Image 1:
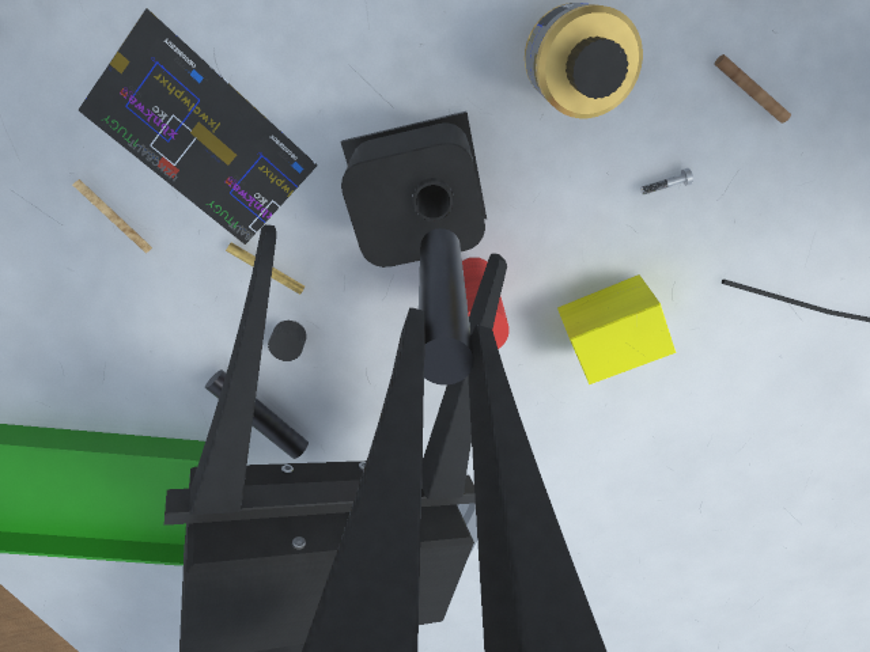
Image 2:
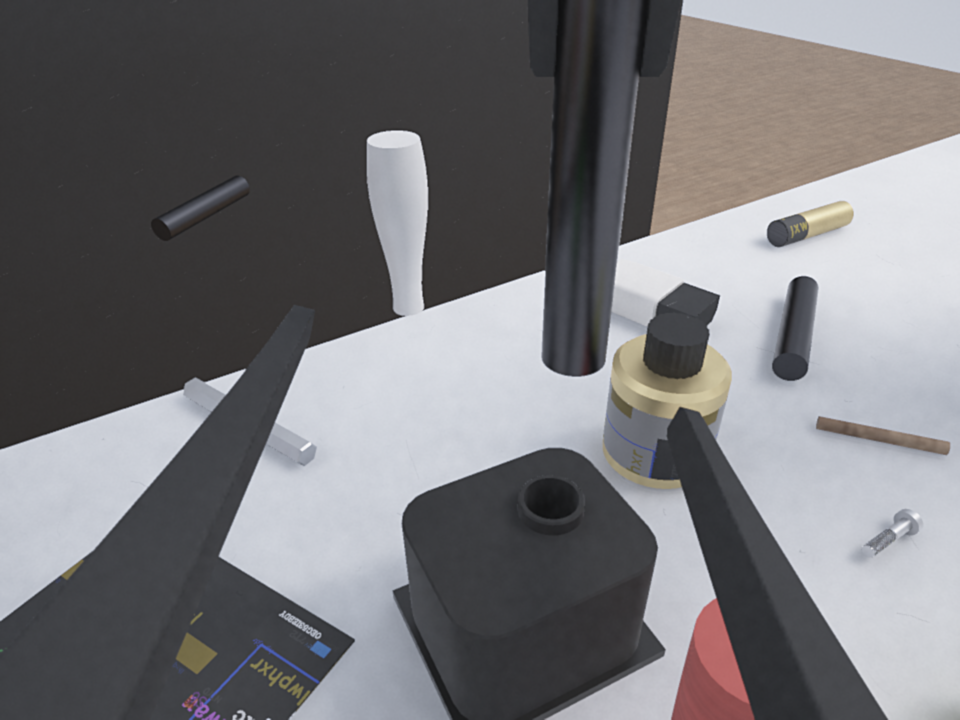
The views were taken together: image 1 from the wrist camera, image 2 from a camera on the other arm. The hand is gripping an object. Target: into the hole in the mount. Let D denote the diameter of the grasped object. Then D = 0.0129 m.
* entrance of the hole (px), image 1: (433, 201)
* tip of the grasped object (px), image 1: (440, 247)
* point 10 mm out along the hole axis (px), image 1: (433, 210)
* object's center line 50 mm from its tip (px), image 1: (443, 326)
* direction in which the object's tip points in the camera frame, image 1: [-0.01, -0.51, 0.86]
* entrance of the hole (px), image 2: (551, 498)
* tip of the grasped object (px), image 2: (573, 357)
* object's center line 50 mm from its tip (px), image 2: (594, 99)
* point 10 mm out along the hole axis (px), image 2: (553, 467)
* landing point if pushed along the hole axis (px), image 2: (561, 500)
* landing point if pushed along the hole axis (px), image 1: (438, 204)
